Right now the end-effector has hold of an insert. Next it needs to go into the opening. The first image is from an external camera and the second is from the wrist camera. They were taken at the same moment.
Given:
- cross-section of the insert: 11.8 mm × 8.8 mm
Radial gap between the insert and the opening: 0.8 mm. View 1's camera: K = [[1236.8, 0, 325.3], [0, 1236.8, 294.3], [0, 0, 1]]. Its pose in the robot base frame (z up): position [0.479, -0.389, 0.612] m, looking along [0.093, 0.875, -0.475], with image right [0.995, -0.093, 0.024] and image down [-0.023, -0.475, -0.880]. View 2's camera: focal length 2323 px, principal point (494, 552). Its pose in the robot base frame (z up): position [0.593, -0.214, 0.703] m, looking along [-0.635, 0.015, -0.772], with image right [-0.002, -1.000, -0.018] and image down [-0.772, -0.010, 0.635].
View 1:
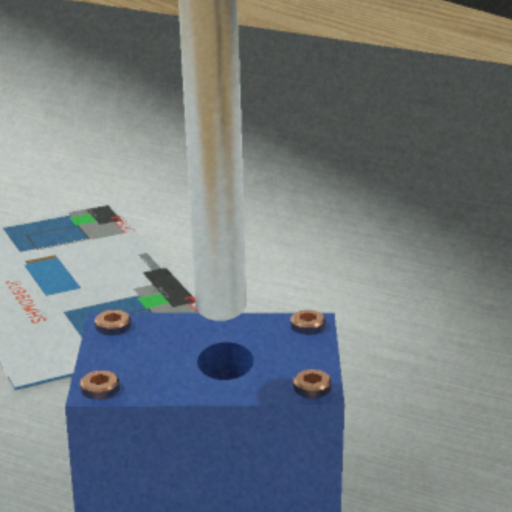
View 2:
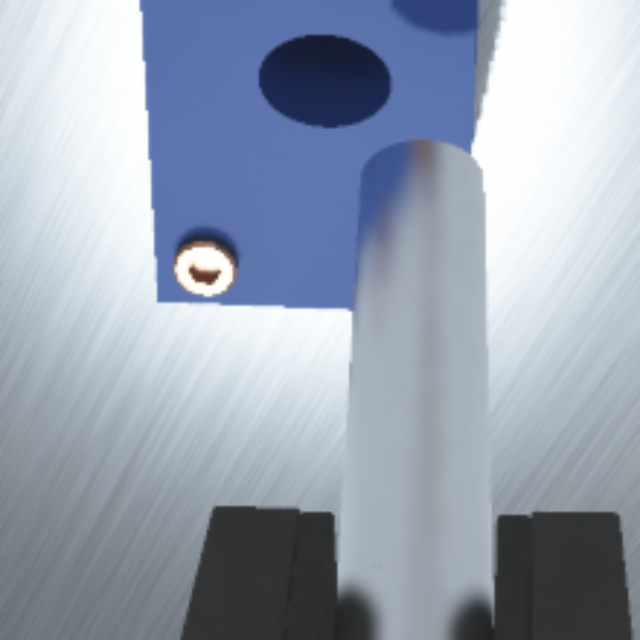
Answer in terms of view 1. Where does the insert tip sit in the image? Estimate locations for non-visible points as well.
(221, 302)

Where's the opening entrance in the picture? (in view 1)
(225, 360)

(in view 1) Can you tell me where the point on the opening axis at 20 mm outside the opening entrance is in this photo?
(223, 264)

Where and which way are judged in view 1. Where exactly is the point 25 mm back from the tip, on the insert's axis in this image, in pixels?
(215, 168)

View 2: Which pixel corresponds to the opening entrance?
(325, 81)

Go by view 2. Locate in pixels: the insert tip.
(422, 180)

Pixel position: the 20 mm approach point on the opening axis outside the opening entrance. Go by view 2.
(309, 183)

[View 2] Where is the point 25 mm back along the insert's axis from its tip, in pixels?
(419, 333)

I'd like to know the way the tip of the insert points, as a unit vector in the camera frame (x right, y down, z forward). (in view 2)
[-0.01, -0.65, 0.76]

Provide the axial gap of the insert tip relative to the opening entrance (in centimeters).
1.81 cm

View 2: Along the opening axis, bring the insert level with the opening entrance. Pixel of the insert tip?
(430, 88)

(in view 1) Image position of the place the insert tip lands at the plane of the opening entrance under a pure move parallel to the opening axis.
(222, 391)

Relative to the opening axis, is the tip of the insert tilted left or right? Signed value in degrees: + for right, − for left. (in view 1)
+1

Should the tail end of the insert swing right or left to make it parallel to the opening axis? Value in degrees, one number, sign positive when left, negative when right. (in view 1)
-1

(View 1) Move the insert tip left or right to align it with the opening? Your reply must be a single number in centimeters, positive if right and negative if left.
+0.06

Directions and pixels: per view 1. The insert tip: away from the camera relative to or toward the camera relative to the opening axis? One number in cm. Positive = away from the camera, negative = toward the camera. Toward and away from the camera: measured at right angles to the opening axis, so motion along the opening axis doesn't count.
-1.06

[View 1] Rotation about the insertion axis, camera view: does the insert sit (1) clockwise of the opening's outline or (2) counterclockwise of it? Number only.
2

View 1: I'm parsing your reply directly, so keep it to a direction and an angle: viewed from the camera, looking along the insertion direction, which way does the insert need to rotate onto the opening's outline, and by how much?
clockwise 2°

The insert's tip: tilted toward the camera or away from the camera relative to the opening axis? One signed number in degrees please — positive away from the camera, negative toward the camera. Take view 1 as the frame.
+2

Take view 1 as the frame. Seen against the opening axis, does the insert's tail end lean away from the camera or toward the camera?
Toward
